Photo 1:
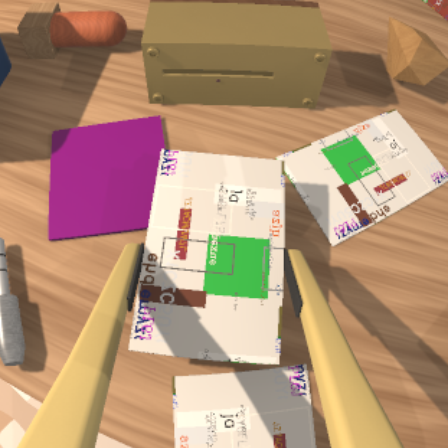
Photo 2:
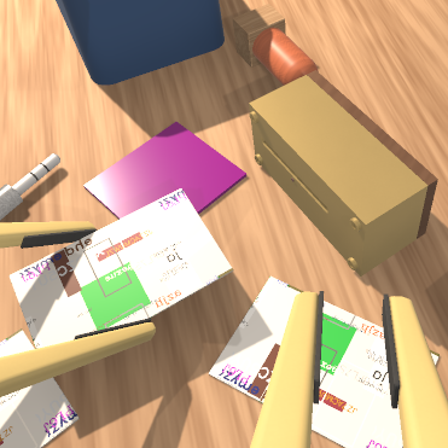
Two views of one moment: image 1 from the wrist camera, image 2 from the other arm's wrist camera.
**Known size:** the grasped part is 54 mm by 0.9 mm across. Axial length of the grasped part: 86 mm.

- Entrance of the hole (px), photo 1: [218, 73]
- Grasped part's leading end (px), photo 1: [223, 155]
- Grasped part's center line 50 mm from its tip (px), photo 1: [213, 265]
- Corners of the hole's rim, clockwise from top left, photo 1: [163, 69], [273, 72], [272, 77], [163, 74]
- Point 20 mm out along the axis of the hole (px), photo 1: [218, 101]
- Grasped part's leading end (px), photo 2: [206, 227]
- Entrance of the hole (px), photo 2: [292, 173]
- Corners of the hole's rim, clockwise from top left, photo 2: [261, 138], [326, 208], [326, 211], [262, 142]
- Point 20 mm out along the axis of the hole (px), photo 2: [259, 192]
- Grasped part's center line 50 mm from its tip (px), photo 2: [106, 281]
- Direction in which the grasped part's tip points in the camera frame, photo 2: [0.84, -0.45, 0.30]
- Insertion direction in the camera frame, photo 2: [0.81, -0.46, 0.37]
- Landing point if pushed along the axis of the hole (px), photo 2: [295, 177]
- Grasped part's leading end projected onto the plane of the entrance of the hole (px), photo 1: [222, 74]
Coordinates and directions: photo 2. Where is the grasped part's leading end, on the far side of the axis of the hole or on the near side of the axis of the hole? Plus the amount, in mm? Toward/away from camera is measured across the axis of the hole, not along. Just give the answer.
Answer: Near side, 1 mm
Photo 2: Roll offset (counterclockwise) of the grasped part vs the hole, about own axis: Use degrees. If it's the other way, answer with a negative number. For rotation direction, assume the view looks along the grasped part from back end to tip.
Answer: -1
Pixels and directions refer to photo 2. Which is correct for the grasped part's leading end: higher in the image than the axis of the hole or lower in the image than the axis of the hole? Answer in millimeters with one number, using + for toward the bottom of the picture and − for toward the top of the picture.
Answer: +2
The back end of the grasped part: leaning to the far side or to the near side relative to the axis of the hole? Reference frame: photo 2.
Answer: Far side
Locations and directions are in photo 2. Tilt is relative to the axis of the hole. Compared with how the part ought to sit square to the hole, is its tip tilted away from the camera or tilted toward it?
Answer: Toward it
